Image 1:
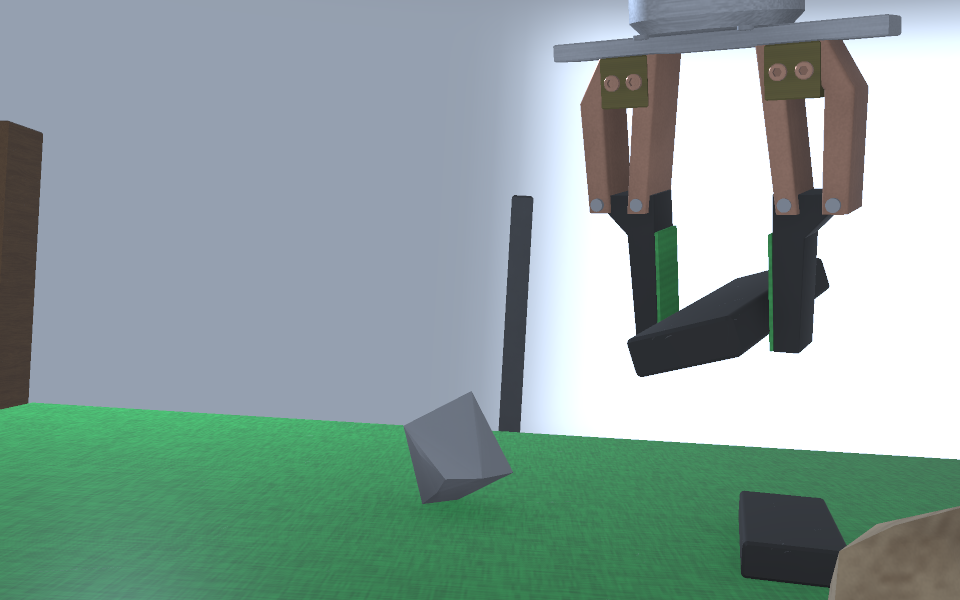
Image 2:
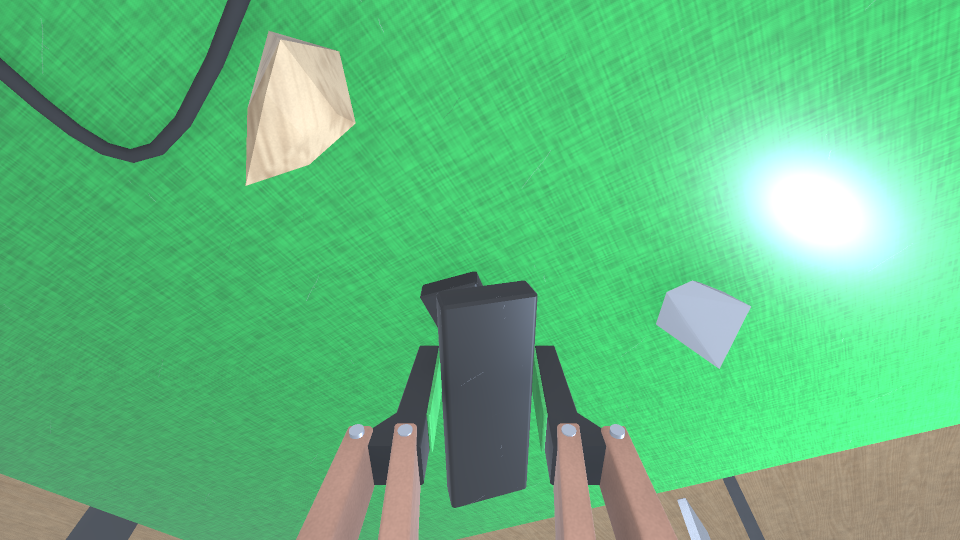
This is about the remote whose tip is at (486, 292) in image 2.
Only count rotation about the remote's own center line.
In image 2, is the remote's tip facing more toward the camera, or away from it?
toward
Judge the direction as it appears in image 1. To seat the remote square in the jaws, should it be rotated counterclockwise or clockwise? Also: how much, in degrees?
16° clockwise
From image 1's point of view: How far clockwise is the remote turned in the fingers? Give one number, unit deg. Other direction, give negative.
-16
